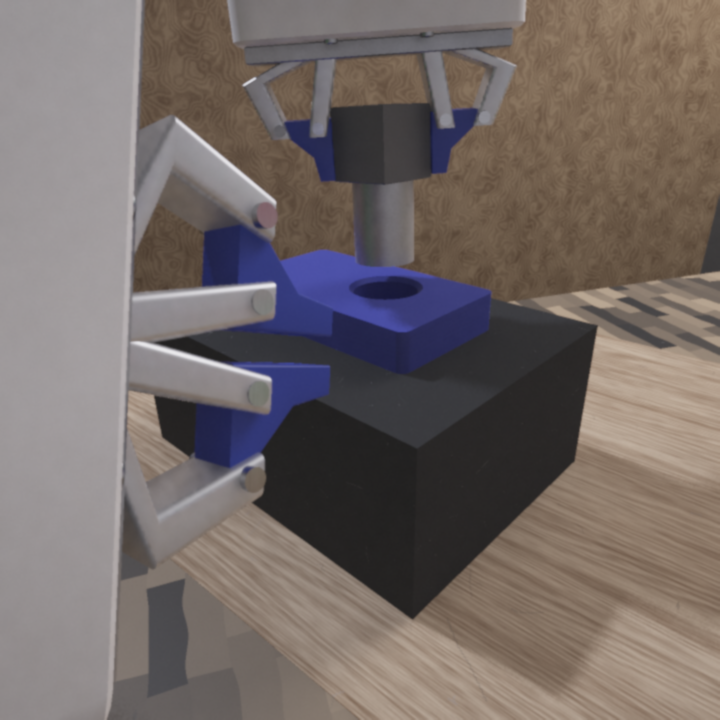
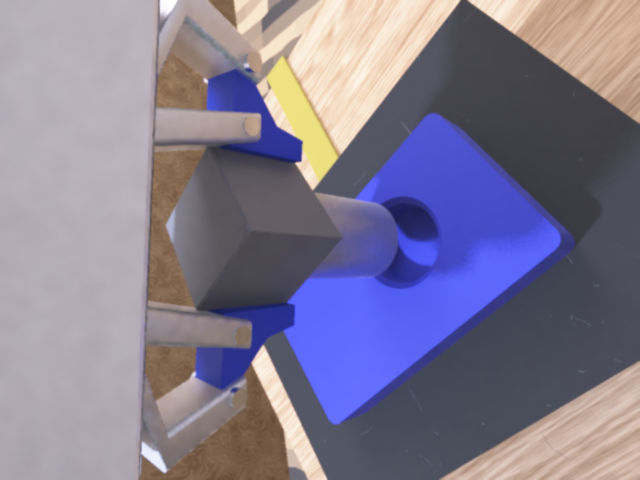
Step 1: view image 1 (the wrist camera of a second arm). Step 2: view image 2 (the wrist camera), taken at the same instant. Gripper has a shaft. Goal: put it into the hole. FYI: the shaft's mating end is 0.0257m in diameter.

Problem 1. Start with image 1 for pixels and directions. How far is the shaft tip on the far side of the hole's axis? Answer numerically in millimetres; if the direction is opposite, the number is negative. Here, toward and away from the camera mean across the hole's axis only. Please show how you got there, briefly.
Image 1: tip at [384, 260], hole at [385, 287]
Image 2: tip at [366, 239], hole at [398, 242]
Let g be the gap along the axis, d the offset away from image 1's camera, and s the offset to the right in image 1
s ≈ -0.4 mm
In image 1 it looks 11.7 mm out along the axis: 0.95 g + 0.32 d = 11.7
In image 2 it looks 10.7 mm out along the axis: 0.53 g + 0.85 d - 0.01 s = 10.7
Solving: g = 10.2 mm, d = 6.2 mm
Final answer: 6.2
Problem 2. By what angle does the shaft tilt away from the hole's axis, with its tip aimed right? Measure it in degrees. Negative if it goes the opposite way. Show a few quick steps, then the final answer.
Tip at [384, 260]
50 mm back along its center line: [381, 137]
If it were straight, that would be at [384, 138]
The difference has a component of 3.1 px left
At about 2.49 px/mm, that's 3.1 / 2.49 = 1.2 mm
Its back end leans asin(1.2 / 50) = 1° that way, so its tip points right
Final answer: 1
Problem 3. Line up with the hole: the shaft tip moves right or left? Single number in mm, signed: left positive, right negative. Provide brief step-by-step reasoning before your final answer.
Tip at [384, 260], hole at [385, 287]
Gap along the axis ≈ 10.2 mm
Pushed straight in, it lands at [384, 282]
Its miss has a component of 1.0 px left
Scale that way ≈ 2.28 px/mm
Offset = 1.0 / 2.28 = 0.4 mm
Final answer: -0.4
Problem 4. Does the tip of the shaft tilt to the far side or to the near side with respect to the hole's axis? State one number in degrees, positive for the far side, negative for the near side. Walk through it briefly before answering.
If it were straight, the shaft would be seen about 74° from end-on
It's seen about 77° from end-on
Its back end leans 77 - 74 = 3° to the far side, so its tip points to the near side
Final answer: -3
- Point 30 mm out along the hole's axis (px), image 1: [385, 217]
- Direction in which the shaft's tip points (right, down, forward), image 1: [0.04, 0.92, 0.38]
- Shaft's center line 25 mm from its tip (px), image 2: [313, 235]
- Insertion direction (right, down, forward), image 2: [0.67, 0.07, 0.74]
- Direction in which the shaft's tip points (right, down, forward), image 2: [0.71, 0.05, 0.70]
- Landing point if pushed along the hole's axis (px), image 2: [383, 241]
